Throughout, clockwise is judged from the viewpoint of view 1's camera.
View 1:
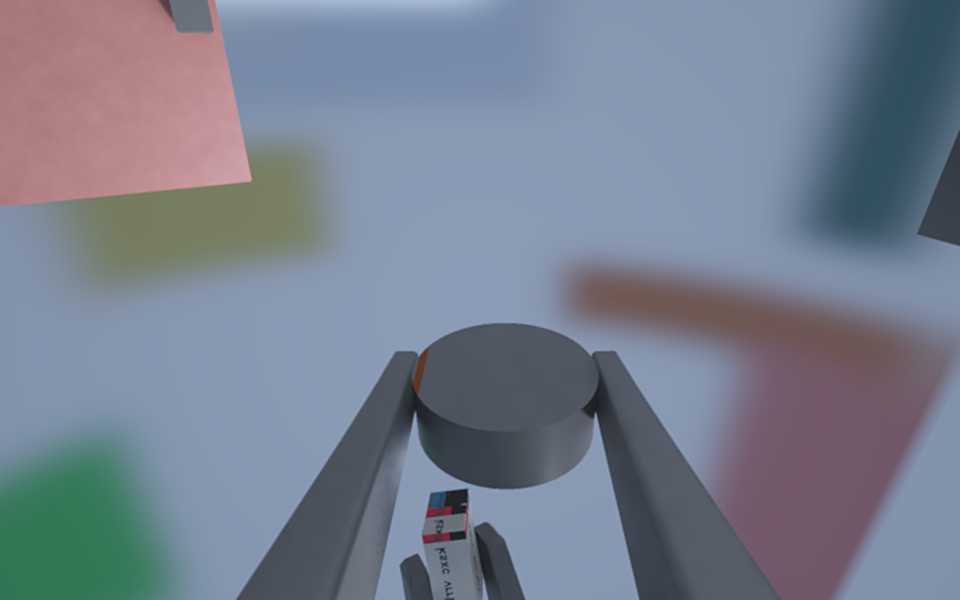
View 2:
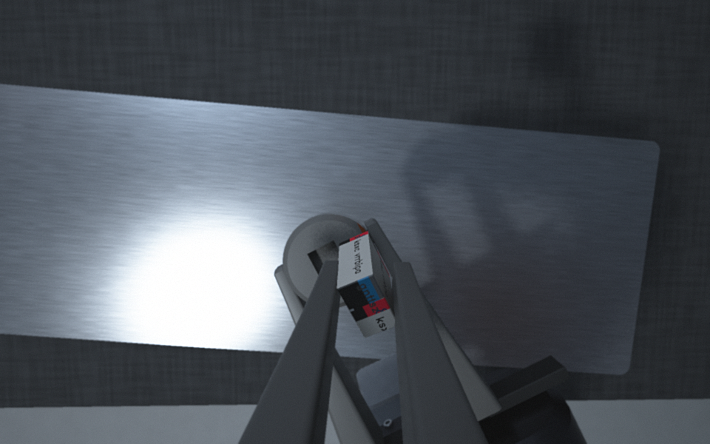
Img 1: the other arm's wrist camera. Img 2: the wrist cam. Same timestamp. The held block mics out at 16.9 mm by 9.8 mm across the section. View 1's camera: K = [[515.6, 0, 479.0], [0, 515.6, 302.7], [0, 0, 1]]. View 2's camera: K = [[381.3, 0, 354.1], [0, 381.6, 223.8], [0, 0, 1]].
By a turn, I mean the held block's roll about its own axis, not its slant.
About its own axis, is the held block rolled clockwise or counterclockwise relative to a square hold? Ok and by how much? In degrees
25° clockwise
